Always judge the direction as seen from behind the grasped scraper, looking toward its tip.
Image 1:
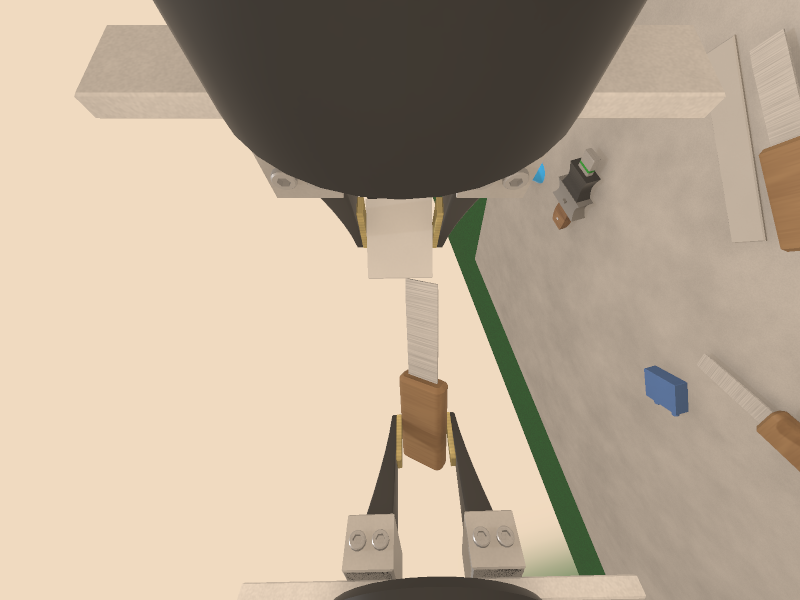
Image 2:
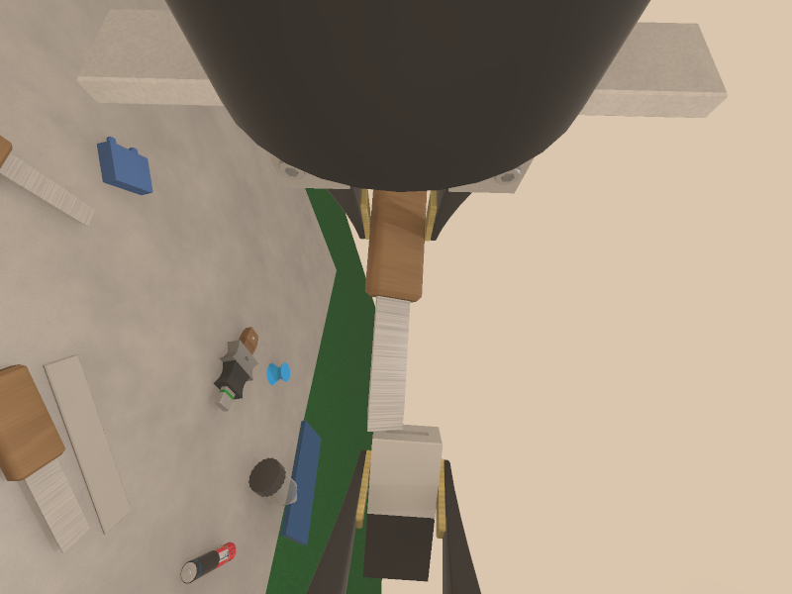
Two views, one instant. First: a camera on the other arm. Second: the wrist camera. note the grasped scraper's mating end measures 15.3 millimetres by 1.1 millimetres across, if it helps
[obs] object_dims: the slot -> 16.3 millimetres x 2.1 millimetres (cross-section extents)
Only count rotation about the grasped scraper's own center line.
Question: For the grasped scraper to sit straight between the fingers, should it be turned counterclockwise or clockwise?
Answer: clockwise
